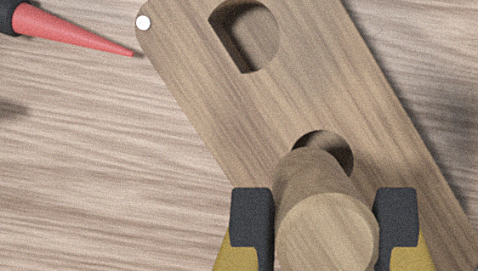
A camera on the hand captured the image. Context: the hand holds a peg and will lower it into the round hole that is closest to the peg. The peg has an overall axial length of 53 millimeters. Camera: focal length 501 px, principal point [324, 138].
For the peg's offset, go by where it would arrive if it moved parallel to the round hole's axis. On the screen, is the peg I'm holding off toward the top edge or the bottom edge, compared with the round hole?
bottom
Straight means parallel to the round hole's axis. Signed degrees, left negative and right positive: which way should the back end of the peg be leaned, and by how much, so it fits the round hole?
-7°
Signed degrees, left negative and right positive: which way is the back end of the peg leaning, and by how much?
+7°
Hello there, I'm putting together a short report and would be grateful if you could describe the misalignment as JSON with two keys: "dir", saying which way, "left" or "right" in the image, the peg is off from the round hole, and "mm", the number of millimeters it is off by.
{"dir": "left", "mm": 4}
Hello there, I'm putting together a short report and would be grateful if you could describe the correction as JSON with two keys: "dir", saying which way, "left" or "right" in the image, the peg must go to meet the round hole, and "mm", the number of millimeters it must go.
{"dir": "right", "mm": 4}
